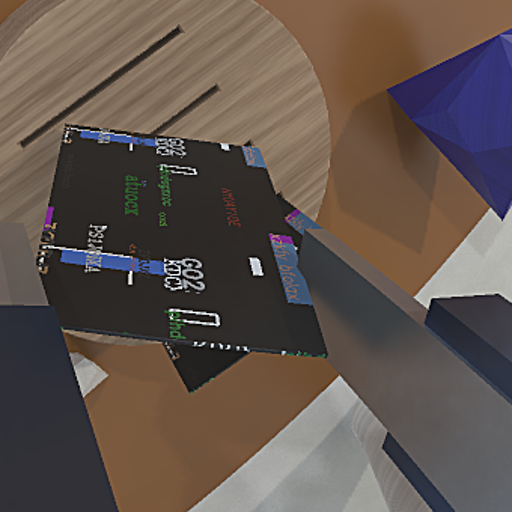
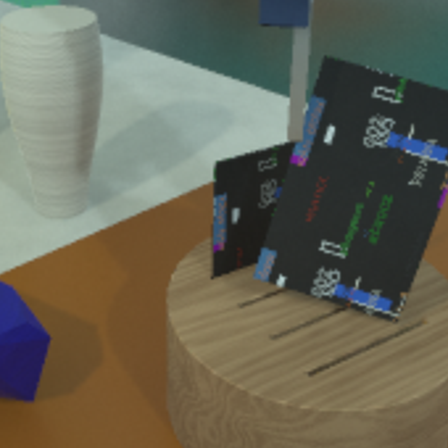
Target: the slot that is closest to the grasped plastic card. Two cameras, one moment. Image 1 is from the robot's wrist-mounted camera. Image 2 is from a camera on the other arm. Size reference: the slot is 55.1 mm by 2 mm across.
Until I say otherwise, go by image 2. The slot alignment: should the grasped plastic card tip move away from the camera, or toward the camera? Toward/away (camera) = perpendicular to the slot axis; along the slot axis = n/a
Away
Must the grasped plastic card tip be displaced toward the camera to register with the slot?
No
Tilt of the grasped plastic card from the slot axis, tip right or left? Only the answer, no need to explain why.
Left
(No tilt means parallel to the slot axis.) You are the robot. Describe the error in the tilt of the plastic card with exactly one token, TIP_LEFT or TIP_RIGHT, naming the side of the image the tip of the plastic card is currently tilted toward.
TIP_LEFT
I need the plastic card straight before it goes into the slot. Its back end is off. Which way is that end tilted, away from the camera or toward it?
Away from the camera.
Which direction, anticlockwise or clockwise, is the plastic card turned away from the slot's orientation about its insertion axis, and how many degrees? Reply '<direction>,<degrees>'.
clockwise,40
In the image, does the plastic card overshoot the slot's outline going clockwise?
Yes.
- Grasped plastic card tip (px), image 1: (163, 137)
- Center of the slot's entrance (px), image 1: (141, 145)
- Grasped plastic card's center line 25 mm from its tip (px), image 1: (167, 179)
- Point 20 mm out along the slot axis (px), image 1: (161, 164)
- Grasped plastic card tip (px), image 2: (324, 300)
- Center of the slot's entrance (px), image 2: (331, 312)
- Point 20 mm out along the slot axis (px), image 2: (336, 268)
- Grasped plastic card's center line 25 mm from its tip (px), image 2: (345, 238)
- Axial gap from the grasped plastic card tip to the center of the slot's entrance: 8.9 mm
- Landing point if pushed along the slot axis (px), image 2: (322, 319)
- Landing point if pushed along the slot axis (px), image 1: (154, 129)
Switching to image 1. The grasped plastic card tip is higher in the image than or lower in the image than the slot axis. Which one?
Higher
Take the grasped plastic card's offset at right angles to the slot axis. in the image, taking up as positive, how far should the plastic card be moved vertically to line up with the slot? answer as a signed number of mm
-4.5 mm
